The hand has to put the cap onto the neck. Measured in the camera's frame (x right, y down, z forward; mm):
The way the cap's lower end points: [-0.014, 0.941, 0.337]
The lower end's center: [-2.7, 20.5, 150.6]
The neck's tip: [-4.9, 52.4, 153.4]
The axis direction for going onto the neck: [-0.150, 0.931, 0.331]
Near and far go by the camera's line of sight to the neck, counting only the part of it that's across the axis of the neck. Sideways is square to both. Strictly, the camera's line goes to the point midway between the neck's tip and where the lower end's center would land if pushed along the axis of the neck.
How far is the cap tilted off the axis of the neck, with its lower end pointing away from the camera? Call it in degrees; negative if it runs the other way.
0.6

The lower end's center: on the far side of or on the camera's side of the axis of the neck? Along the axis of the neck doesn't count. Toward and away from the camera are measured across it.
far side

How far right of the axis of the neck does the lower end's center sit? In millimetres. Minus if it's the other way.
-3.0

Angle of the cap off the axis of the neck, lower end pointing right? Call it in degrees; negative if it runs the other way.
7.8
